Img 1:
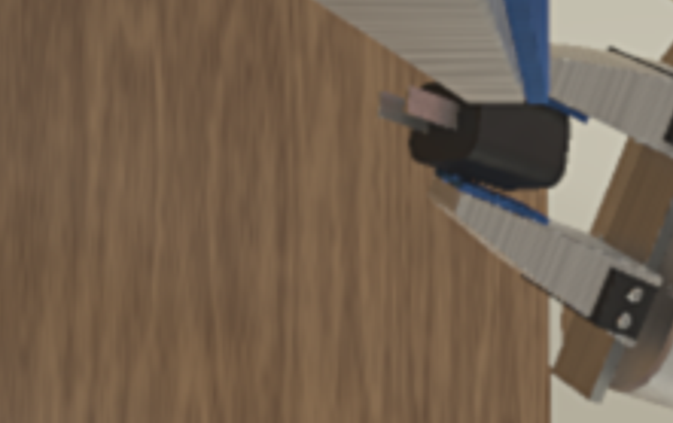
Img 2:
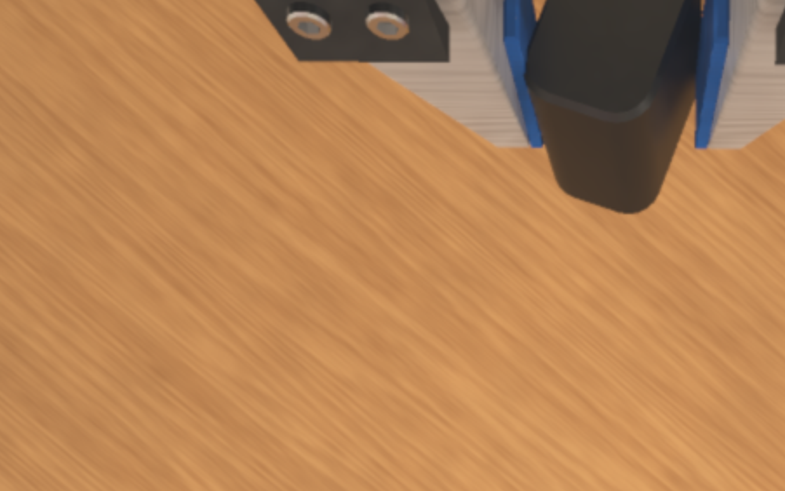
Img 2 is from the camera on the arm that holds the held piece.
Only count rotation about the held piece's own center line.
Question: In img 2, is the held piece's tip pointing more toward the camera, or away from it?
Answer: Away

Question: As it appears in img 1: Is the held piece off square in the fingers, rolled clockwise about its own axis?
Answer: No
